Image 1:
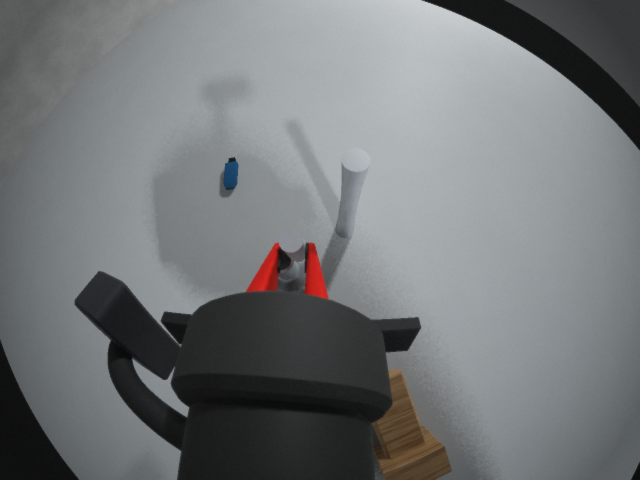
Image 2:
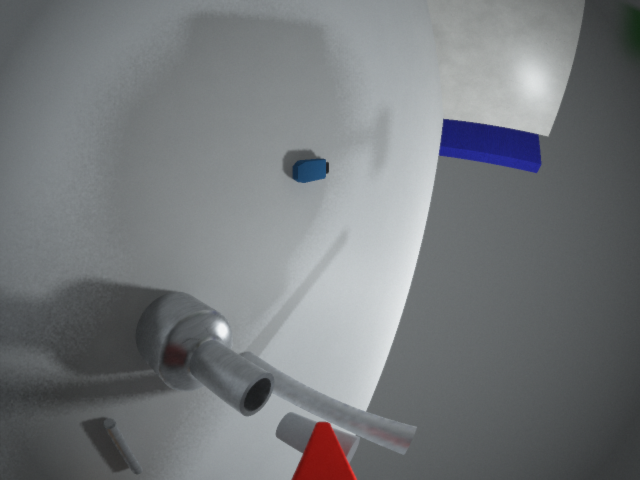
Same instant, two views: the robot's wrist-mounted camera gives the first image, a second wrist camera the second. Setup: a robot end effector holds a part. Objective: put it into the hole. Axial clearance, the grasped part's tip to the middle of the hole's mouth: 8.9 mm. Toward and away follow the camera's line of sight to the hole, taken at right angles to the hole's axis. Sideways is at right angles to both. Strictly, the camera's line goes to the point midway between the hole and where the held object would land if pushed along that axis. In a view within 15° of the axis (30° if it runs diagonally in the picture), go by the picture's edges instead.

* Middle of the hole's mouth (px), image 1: (281, 260)
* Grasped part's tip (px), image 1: (298, 253)
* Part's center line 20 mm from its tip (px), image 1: (292, 242)
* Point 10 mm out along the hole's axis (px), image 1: (278, 256)
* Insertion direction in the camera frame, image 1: [0.03, 0.32, 0.95]
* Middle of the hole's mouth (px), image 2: (258, 395)
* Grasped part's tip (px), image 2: (285, 425)
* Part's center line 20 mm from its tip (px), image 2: (338, 450)
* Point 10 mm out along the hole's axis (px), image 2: (283, 410)
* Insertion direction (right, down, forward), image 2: [-0.86, -0.20, 0.48]
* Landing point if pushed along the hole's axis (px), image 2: (264, 412)
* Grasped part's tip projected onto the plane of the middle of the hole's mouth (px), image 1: (300, 257)
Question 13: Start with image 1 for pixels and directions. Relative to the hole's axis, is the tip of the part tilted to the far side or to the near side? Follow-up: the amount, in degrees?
Near side, 2 deg
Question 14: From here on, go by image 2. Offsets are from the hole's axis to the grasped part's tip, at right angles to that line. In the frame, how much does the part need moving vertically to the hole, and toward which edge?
4 mm, toward the top edge
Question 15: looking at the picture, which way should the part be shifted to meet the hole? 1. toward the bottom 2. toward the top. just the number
2
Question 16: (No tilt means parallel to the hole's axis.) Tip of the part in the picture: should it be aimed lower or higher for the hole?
higher
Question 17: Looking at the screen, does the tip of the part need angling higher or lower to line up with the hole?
Higher
